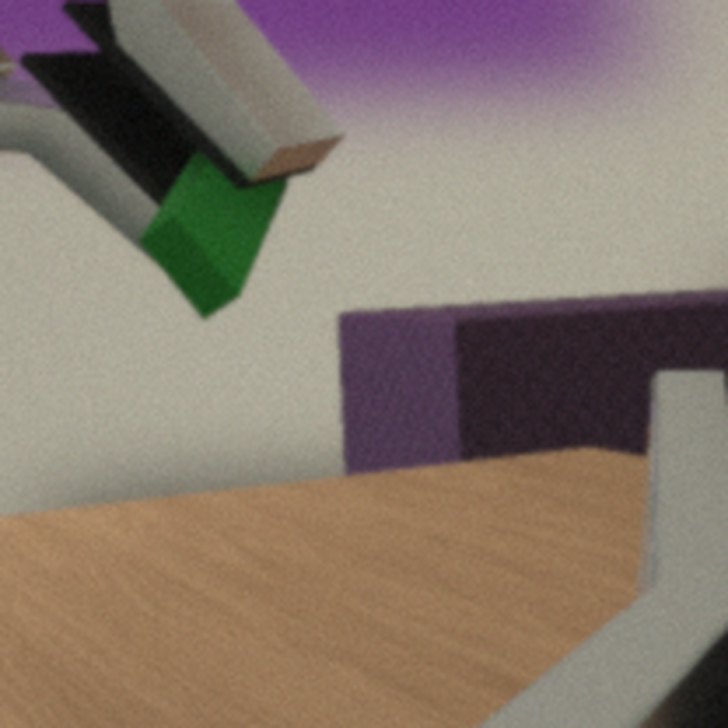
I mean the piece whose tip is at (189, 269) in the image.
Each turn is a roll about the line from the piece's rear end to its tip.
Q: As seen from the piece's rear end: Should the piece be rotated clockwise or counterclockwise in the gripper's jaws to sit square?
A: Clockwise
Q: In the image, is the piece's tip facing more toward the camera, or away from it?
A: Toward
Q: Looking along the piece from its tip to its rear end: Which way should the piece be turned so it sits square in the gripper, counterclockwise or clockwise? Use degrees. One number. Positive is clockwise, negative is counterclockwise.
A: -13
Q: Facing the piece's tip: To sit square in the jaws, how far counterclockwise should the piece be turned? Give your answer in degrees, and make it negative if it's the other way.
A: 13
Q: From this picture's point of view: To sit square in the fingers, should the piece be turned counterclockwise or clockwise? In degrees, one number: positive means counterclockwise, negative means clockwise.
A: 13
